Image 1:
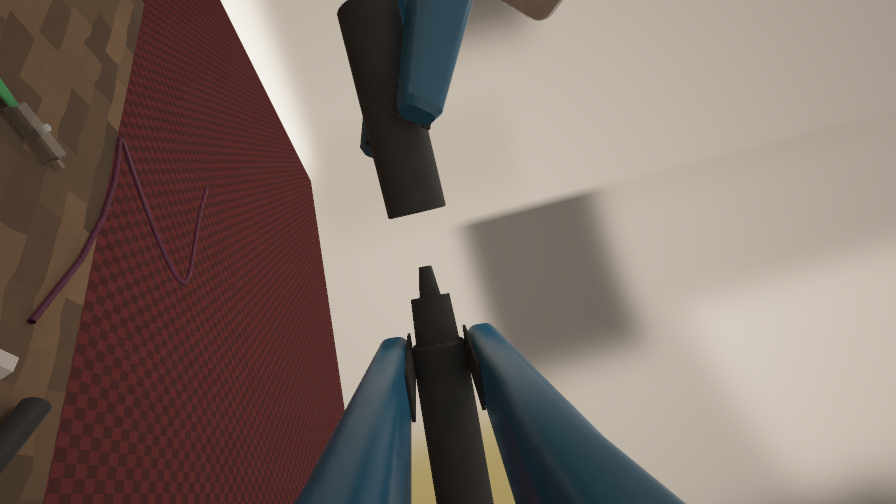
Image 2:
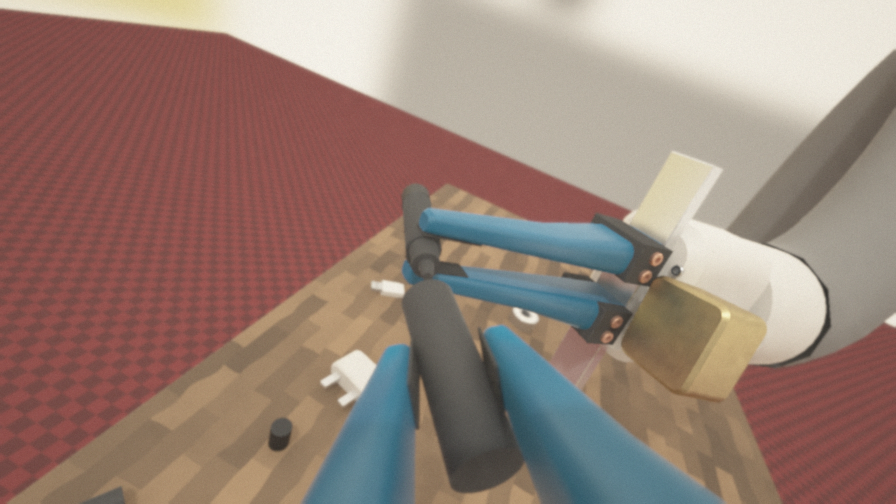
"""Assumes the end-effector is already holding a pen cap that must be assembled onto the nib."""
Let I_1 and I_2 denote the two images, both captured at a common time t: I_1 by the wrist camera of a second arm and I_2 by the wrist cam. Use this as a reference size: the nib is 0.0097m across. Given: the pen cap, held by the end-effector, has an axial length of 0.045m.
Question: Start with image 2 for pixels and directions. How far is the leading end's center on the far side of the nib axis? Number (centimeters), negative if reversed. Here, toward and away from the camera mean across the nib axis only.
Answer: -0.09
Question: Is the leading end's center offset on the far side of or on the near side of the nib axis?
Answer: near side
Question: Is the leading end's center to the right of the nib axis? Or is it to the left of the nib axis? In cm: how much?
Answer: 0.11 cm left
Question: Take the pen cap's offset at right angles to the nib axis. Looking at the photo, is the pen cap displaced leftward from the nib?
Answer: Yes
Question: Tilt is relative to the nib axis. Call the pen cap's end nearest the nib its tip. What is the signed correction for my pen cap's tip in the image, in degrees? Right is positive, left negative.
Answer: 7.8°
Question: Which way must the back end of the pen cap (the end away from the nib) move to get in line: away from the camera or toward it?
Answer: Toward it
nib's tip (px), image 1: (425, 266)
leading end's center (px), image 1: (417, 212)
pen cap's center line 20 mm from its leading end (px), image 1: (396, 126)
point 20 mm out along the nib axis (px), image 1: (410, 181)
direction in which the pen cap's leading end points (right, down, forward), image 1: [0.23, 0.97, 0.10]
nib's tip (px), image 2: (427, 277)
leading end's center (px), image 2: (427, 299)
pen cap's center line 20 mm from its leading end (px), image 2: (447, 358)
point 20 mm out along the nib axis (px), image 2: (434, 318)
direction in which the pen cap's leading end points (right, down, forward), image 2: [-0.27, -0.55, 0.79]
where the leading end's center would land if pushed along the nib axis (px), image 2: (423, 275)
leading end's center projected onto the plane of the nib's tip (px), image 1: (426, 266)
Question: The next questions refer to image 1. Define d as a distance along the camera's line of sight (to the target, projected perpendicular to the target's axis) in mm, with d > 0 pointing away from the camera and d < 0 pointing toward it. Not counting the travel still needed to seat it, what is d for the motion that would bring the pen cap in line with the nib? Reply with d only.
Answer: -1.4
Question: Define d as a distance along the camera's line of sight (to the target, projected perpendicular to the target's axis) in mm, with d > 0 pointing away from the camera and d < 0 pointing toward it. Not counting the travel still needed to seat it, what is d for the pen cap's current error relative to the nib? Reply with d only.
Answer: 1.4
